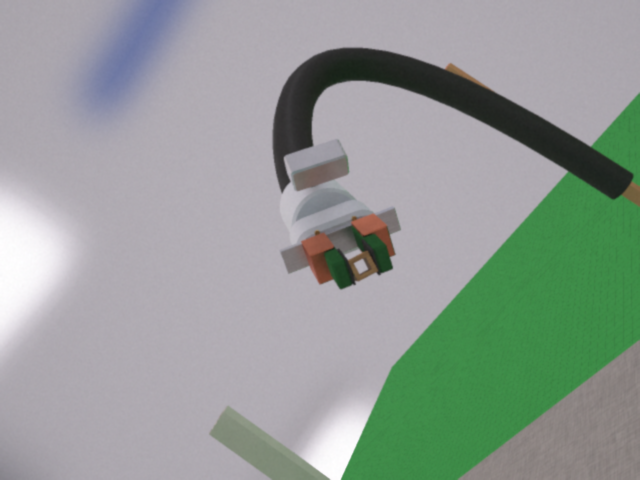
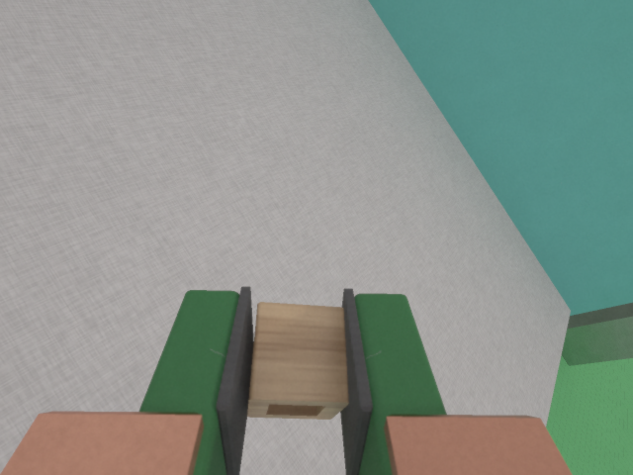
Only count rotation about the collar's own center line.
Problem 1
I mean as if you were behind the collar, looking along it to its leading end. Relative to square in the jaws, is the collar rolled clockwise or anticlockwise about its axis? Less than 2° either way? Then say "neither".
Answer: Clockwise

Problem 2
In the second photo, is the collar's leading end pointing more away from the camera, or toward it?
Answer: Away
